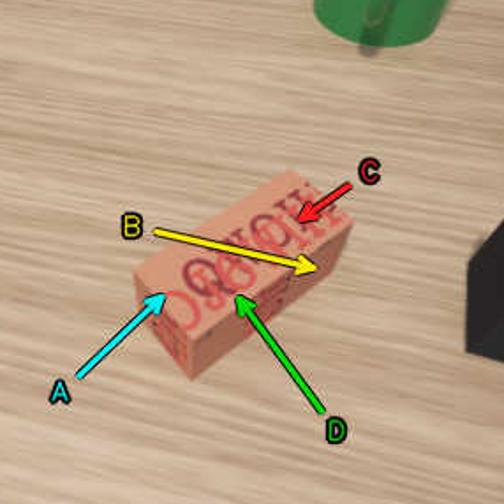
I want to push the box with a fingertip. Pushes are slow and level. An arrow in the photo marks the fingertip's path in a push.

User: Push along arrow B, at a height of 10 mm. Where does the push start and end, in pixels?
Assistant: From (156, 231) to (312, 267)

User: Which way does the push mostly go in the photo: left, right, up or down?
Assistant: right

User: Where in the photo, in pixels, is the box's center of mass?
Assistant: (242, 271)

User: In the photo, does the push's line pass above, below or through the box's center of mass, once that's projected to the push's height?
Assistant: Above it

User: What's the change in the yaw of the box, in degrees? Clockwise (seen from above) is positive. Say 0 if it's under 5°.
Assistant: 44
